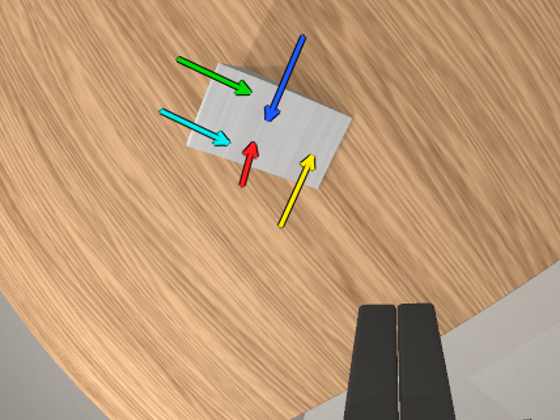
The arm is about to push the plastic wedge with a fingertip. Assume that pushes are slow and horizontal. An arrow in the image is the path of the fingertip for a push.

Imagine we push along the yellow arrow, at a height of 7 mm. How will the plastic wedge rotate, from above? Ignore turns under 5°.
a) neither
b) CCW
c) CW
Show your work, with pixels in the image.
The push goes from (280, 225) to (311, 157).
In the image, it goes mostly up.
The center of mass is at (257, 120).
The push's line passes right of the center of mass.
Pushing up, right of the center of mass, turns it counterclockwise.
Answer: b
